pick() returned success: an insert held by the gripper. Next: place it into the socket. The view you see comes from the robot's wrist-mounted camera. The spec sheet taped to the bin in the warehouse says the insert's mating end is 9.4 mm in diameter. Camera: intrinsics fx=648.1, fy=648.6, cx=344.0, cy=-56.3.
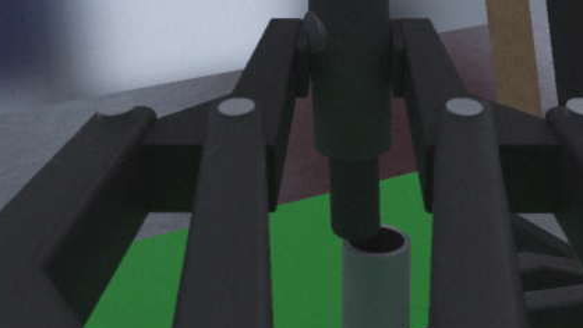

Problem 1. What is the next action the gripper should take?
Tilt the insert's tail end 2 deg right and 6 deg farther from the camera, pivoting on its leading end. Shift the insert 4 mm right and 2 mm farther from the camera. Then guide it straight in.
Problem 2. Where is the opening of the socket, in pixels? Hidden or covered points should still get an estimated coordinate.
(376, 239)
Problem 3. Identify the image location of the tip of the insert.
(355, 226)
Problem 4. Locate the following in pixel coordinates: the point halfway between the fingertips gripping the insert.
(350, 41)
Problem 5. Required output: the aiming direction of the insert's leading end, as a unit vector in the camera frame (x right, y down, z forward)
[0.03, 0.99, 0.14]
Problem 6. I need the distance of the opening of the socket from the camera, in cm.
13.7 cm
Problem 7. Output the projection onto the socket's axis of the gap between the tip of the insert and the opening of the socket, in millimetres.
3
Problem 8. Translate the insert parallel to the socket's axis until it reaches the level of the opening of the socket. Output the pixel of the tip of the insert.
(355, 244)
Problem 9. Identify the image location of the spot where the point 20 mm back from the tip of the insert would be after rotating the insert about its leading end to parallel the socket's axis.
(356, 121)
